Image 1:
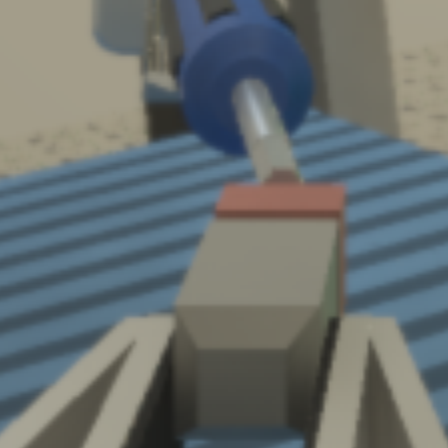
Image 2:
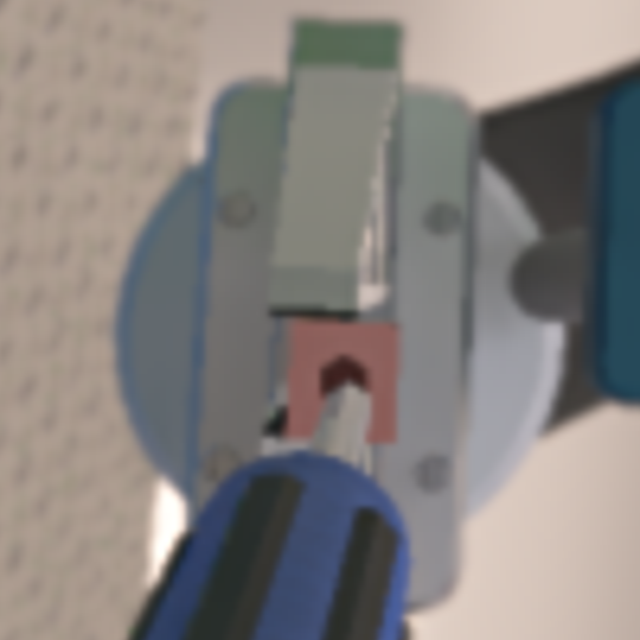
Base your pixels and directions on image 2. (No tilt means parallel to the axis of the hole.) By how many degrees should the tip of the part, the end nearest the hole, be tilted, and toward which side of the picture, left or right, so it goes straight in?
4° to the left
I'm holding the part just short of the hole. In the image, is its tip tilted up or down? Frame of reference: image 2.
Up
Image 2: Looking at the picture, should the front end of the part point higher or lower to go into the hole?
lower
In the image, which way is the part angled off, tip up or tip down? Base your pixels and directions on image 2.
Tip up
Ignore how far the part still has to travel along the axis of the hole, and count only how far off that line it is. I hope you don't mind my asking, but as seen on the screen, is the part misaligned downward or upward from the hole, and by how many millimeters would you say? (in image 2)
Downward, 1.5 mm
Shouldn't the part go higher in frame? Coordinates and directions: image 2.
Yes
